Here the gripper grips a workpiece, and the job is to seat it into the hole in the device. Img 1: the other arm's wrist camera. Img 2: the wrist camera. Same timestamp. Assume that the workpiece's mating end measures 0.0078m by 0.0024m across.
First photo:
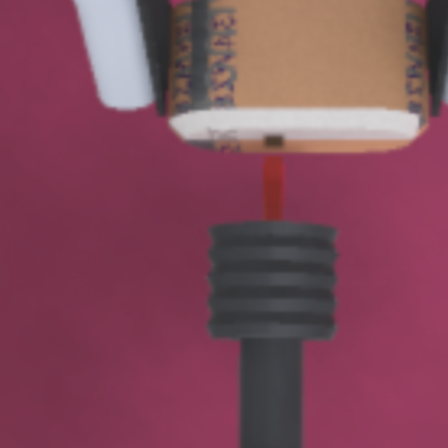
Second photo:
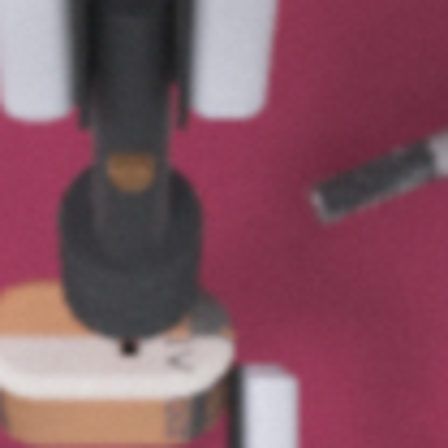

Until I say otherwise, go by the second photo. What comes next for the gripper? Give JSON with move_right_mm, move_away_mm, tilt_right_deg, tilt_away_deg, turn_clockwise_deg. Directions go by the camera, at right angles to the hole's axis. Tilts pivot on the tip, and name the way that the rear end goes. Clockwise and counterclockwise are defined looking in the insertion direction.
{"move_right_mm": 0.0, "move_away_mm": 0.0, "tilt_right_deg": -1, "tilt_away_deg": 0, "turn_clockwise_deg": 0}
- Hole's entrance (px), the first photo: x=274, y=141
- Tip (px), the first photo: x=274, y=161
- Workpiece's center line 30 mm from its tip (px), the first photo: x=271, y=395
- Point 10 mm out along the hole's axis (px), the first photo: x=274, y=218
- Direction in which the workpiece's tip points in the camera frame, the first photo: [0.01, -1.00, 0.05]
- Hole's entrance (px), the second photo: x=129, y=327
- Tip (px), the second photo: x=129, y=317
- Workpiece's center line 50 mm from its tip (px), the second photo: x=132, y=46
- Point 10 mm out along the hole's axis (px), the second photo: x=129, y=286
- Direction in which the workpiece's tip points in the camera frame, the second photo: [-0.01, 0.45, 0.89]
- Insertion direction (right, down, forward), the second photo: [0.00, 0.45, 0.89]
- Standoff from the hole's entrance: 2.5 mm
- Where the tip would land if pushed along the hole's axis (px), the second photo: x=129, y=327
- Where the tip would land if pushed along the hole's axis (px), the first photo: x=274, y=141
